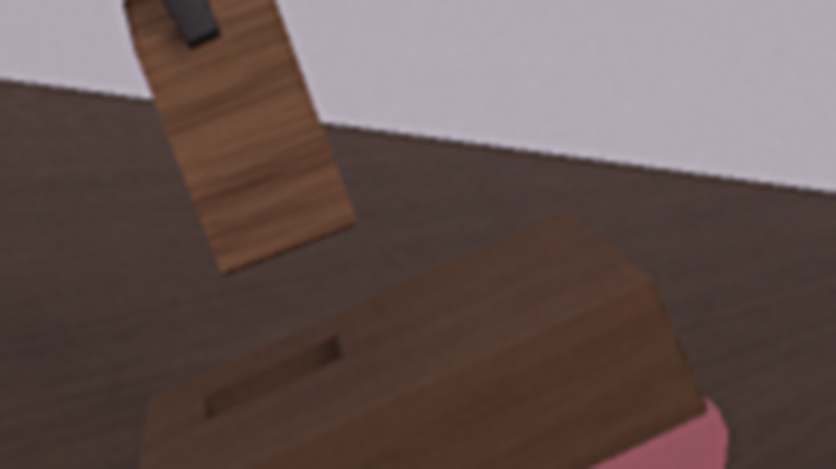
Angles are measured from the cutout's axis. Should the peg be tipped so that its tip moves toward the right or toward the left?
Its tip should move toward the right.
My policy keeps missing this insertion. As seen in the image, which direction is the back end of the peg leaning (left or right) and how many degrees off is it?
Right, 2.6 degrees
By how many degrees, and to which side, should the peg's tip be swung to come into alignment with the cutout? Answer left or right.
2.6 degrees, right
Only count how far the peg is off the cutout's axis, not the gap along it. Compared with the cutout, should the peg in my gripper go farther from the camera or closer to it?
It should go closer to the camera.
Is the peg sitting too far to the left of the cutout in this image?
No
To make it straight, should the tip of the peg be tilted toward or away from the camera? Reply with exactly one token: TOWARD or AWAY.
TOWARD
